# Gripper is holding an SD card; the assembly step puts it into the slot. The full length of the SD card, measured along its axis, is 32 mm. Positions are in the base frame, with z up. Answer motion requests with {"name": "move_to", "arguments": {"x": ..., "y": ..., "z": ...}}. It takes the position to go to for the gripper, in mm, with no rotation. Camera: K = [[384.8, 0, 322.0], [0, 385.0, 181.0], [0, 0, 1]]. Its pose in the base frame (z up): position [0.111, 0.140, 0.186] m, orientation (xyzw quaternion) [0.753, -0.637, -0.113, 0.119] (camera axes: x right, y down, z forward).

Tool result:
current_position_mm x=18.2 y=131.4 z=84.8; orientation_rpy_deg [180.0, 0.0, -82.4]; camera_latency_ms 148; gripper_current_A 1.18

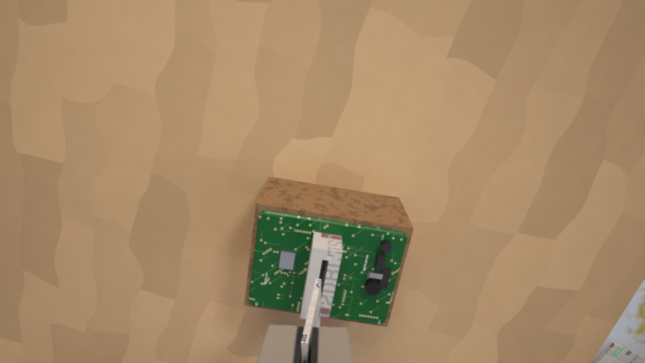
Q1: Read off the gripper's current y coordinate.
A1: 131.4
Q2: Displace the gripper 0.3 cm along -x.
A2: {"name": "move_to", "arguments": {"x": 15.2, "y": 131.4, "z": 84.8}}
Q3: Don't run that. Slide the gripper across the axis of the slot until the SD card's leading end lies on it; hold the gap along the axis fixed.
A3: {"name": "move_to", "arguments": {"x": 20.0, "y": 130.9, "z": 84.8}}
